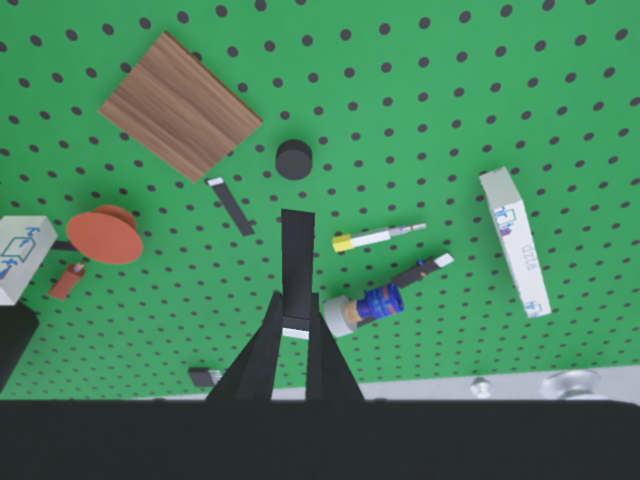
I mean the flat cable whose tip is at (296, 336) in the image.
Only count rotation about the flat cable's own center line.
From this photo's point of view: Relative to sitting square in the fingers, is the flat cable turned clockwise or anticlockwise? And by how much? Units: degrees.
9° clockwise
